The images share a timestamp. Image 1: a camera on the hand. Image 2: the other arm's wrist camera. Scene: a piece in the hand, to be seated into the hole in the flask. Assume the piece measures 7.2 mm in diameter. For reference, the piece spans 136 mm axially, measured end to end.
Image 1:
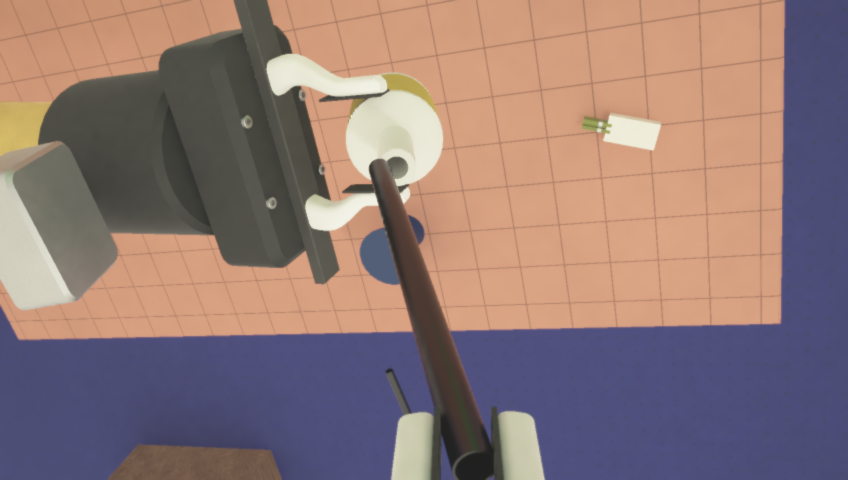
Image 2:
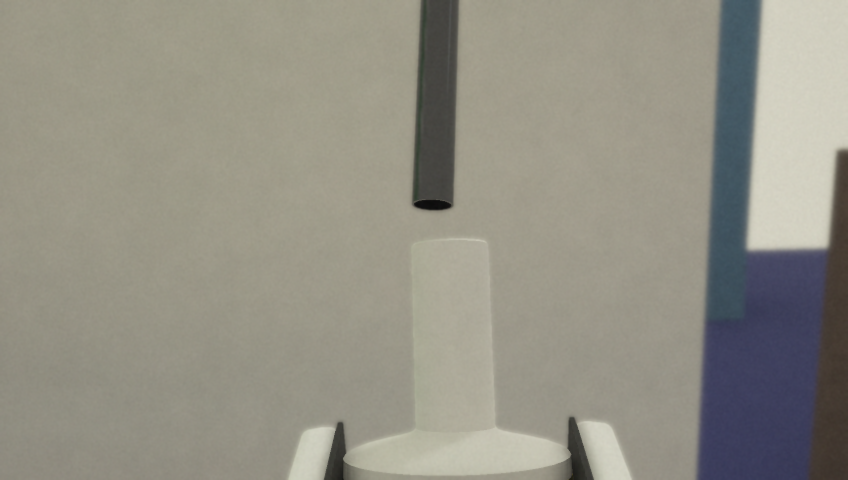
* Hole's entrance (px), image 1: (396, 167)
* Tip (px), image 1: (379, 168)
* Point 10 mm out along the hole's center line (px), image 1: (397, 177)
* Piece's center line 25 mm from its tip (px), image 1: (388, 197)
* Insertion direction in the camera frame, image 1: [-0.06, -0.40, 0.92]
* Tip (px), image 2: (432, 205)
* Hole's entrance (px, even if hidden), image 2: (449, 243)
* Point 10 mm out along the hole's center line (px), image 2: (447, 187)
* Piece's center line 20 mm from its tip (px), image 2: (436, 95)
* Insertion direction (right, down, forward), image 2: [0.03, 0.99, -0.14]
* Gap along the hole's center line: 5.8 mm
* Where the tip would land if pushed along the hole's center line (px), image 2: (433, 239)
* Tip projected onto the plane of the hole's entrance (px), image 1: (379, 163)

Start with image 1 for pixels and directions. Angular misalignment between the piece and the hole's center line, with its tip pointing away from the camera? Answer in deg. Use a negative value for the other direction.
-2

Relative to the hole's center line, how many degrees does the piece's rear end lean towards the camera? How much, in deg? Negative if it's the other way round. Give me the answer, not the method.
-2

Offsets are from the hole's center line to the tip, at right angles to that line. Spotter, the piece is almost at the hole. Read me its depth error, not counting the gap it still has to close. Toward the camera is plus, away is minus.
+1.6 mm

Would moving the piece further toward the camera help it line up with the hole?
No

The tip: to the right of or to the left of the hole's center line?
Left

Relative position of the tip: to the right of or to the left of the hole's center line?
Left

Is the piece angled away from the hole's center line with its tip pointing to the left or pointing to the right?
Left

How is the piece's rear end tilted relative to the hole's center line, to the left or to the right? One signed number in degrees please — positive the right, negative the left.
6
